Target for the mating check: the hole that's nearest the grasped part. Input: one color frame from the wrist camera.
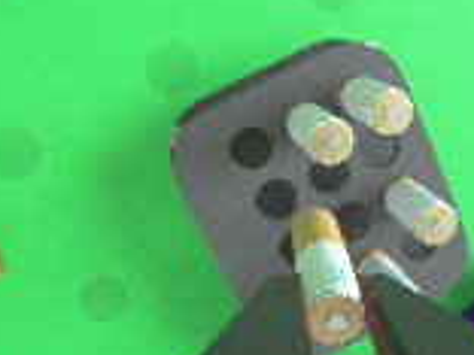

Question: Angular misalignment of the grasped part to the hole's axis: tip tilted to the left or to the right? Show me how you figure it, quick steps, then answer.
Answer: Tip at (314, 228)
30 mm back along its center line: (327, 284)
If it were straight, that would be at (350, 277)
The difference has a component of 22.1 px to the left
At about 5.11 px/mm, that's 22.1 / 5.11 = 4.3 mm
Its tail end leans asin(4.3 / 30) = 8° that way, so its tip points to the right
Final answer: Right
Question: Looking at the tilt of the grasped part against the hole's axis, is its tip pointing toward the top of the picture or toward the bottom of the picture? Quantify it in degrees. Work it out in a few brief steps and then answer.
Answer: Tip at (314, 228)
30 mm back along its center line: (327, 284)
If it were straight, that would be at (350, 277)
The difference has a component of 6.2 px toward the bottom of the picture
At about 4.85 px/mm, that's 6.2 / 4.85 = 1.3 mm
Its tail end leans asin(1.3 / 30) = 2° that way, so its tip points toward the top of the picture
Final answer: Up, 2°
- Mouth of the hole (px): (276, 199)
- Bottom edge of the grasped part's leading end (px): (313, 249)
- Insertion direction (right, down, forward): [-0.14, -0.18, 0.97]
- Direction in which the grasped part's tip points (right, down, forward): [0.00, -0.22, 0.98]
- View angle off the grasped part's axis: 21°
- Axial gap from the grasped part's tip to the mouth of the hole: 26.9 mm
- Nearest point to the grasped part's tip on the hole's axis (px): (298, 231)
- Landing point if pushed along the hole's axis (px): (290, 197)
